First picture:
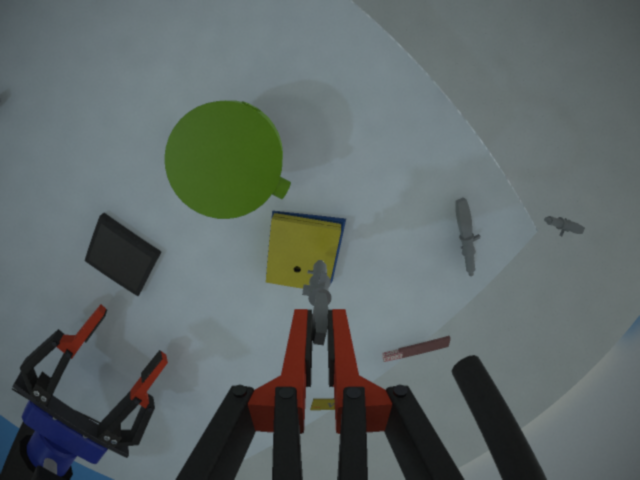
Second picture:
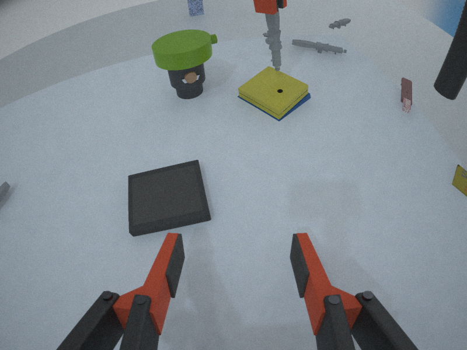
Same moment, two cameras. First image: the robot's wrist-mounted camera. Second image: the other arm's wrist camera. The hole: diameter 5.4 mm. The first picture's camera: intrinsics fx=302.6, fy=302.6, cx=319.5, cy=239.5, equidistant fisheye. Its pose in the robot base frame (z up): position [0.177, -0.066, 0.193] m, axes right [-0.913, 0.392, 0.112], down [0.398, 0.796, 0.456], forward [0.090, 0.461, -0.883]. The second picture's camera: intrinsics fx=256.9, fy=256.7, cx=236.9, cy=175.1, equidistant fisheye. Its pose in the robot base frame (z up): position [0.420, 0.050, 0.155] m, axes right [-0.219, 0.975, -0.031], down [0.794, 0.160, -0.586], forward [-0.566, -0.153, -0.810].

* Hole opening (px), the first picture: (297, 269)
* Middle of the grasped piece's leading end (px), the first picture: (319, 262)
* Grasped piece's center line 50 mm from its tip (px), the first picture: (319, 307)
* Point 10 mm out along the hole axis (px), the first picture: (295, 277)
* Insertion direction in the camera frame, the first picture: [0.04, -0.44, 0.90]
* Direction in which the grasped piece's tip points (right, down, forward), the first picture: [0.00, -0.38, 0.92]
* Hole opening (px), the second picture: (280, 91)
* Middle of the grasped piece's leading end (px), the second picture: (277, 69)
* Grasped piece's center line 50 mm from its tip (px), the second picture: (273, 23)
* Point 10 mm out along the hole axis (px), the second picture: (279, 83)
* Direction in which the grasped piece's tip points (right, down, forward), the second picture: [0.17, 0.55, 0.82]
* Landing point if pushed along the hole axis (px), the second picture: (277, 77)
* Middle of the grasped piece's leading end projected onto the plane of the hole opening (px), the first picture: (320, 255)

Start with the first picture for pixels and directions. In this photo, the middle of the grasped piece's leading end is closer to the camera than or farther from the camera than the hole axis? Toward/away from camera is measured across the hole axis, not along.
Closer

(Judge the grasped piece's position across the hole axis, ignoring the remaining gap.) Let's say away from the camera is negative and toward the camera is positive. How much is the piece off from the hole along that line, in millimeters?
+13.8 mm

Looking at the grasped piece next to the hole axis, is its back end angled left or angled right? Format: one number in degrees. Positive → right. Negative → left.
2

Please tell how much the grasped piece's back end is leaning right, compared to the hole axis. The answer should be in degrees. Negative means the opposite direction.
2

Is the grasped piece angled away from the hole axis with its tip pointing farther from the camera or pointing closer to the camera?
Farther

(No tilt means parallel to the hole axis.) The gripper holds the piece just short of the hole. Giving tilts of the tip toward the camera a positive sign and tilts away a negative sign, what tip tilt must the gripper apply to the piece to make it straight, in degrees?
+4°

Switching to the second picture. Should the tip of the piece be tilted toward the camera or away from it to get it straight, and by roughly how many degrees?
Away from the camera, 4°
